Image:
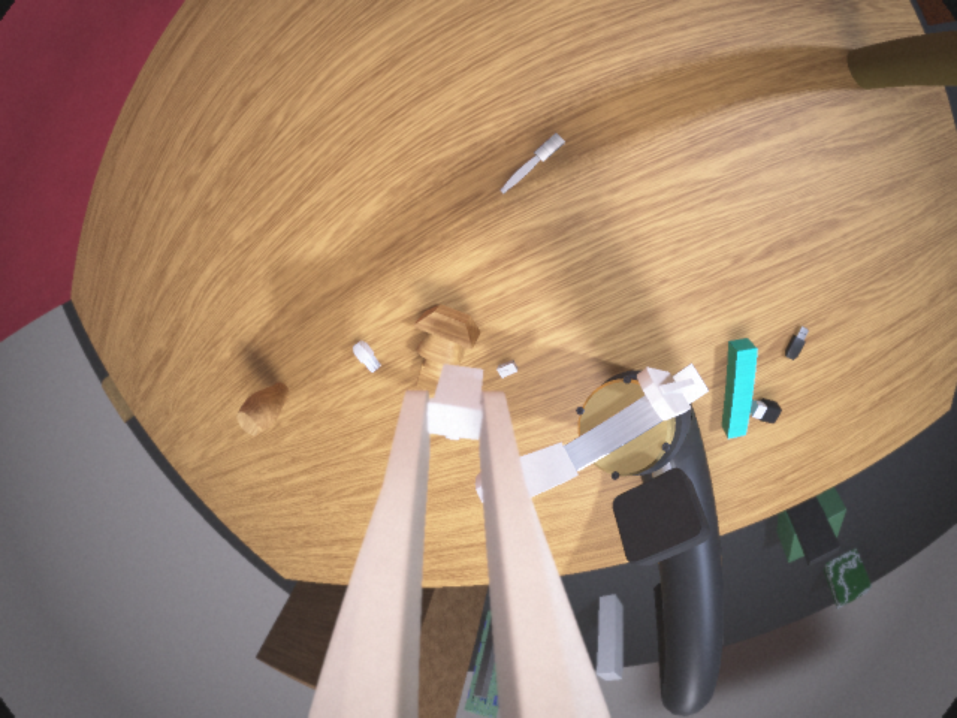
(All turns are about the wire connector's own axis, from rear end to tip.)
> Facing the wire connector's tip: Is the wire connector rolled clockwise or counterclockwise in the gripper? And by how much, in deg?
4.4° counterclockwise
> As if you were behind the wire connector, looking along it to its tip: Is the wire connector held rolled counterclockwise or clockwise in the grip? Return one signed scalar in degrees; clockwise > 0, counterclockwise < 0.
4.4
